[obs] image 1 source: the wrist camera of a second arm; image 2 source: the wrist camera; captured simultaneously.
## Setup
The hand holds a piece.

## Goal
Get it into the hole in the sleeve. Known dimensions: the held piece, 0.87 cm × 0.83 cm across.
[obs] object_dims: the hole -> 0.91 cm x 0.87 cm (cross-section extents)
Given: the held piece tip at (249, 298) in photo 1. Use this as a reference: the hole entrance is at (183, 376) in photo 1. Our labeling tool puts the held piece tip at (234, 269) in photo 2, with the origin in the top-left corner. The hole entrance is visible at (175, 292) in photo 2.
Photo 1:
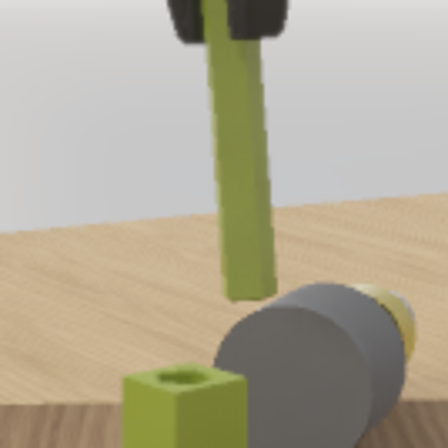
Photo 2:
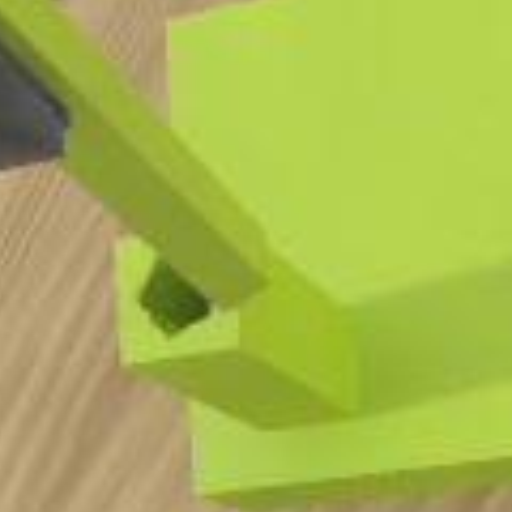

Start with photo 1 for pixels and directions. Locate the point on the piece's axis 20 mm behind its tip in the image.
(240, 170)
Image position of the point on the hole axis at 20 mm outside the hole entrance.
(182, 249)
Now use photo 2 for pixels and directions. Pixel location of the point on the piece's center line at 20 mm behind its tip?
(145, 181)
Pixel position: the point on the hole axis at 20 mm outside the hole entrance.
(88, 238)
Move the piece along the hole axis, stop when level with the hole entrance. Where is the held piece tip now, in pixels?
(275, 298)
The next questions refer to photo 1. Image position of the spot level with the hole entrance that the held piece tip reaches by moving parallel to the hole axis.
(249, 367)
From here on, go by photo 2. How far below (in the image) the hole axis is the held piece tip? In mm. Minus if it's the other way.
2
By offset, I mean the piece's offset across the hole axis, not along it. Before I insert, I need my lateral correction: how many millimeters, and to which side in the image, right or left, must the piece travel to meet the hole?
11 mm, left
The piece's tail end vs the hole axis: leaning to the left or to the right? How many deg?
0 degrees
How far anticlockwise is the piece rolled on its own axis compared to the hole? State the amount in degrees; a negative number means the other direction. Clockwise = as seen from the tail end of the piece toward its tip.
4
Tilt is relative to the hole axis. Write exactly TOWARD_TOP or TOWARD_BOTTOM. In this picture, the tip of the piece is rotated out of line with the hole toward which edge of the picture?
TOWARD_BOTTOM
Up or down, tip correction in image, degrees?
Up 6°
